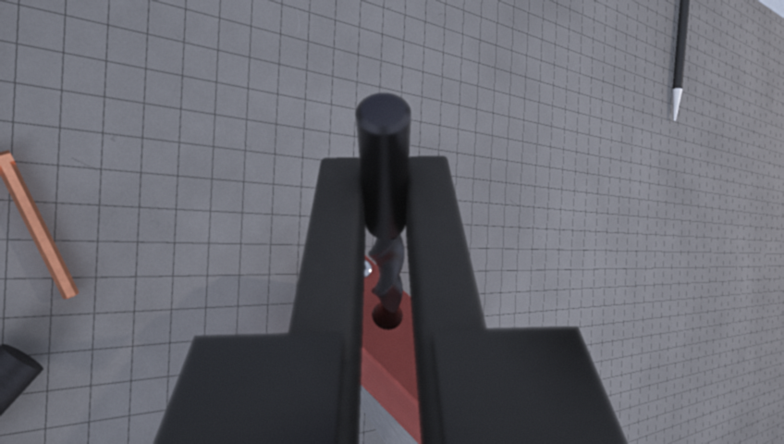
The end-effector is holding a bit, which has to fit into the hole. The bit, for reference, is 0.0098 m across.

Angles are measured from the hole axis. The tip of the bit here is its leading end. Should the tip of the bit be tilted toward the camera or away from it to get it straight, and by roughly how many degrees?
Toward the camera, 3°
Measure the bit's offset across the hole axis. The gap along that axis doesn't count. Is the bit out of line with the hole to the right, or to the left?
left
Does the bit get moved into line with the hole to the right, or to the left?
right
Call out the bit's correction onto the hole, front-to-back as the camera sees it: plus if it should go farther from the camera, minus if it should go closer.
-2 mm
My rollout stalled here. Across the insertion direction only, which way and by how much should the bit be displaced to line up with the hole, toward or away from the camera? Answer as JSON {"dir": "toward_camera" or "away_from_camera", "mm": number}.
{"dir": "toward_camera", "mm": 2}
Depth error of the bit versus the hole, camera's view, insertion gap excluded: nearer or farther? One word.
farther
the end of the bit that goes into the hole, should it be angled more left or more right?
left
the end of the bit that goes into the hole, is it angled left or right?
right
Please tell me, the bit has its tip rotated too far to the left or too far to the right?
Too far to the right.
